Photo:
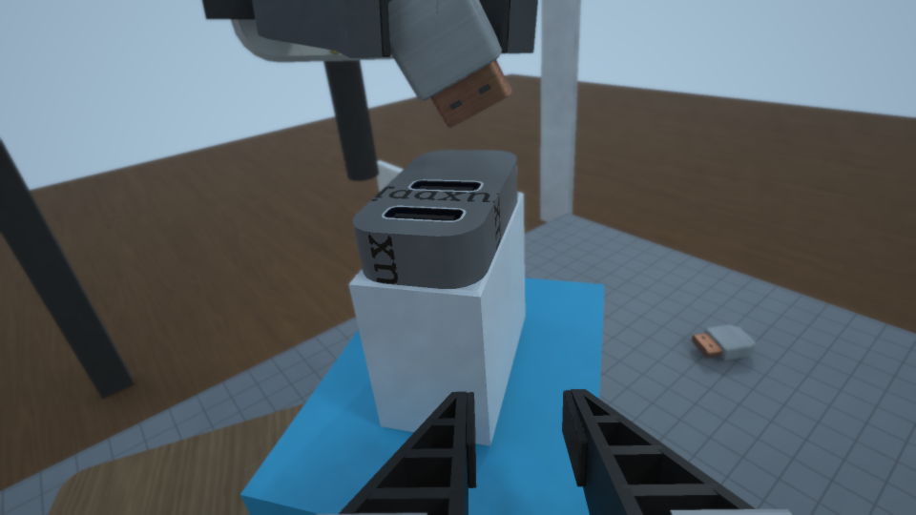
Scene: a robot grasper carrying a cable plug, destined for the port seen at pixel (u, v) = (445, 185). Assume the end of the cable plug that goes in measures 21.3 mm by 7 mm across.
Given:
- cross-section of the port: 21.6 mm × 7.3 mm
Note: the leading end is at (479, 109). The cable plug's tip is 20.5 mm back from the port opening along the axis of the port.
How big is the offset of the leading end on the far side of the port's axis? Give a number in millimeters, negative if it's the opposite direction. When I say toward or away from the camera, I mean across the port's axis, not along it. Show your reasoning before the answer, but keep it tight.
Leading end at (479, 109), port at (445, 185)
Gap along the axis ≈ 20.5 mm
Pushed straight in, it lands at (482, 175)
Its miss has a component of 7.6 px away from the camera
Scale that way ≈ 1.16 px/mm
Offset = 7.6 / 1.16 = 6.6 mm
So: 6.6

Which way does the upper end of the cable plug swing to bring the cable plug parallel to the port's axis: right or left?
right

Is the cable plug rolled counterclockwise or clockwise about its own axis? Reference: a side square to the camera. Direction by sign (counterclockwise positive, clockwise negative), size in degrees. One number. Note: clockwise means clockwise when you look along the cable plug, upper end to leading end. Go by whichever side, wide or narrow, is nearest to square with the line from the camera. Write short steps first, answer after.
Across its leading end, its midline runs from (448, 125) to (511, 91)
Square to the camera, that would run from (448, 127) to (511, 89)
So it's rolled about 11° clockwise
So: -11

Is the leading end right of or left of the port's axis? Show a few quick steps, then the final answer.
Leading end at (479, 109), port at (445, 185)
Gap along the axis ≈ 20.5 mm
Pushed straight in, it lands at (482, 175)
Its miss has a component of 38.2 px right
Scale that way ≈ 3.23 px/mm
Offset = 38.2 / 3.23 = 11.8 mm
So: right

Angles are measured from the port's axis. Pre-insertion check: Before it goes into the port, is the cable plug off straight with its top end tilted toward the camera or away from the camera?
Its top end is tilted 2° toward the camera.

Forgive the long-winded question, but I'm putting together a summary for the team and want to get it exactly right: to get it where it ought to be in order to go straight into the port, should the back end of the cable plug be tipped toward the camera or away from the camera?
Away

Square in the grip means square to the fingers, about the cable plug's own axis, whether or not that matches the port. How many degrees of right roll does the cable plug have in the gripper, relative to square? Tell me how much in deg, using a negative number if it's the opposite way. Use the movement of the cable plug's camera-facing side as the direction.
-28

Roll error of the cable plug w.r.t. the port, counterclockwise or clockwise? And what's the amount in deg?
10 degrees counterclockwise
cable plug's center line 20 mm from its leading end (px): (444, 45)
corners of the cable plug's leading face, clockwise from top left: (449, 121), (511, 88), (511, 95), (447, 129)
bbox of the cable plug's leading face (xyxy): [447, 88, 511, 129]
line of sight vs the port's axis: 69 degrees
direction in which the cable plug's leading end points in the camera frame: [0.50, 0.74, 0.46]
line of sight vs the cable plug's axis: 76 degrees
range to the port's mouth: 15.0 cm
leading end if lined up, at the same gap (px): (438, 117)
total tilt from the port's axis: 26 degrees
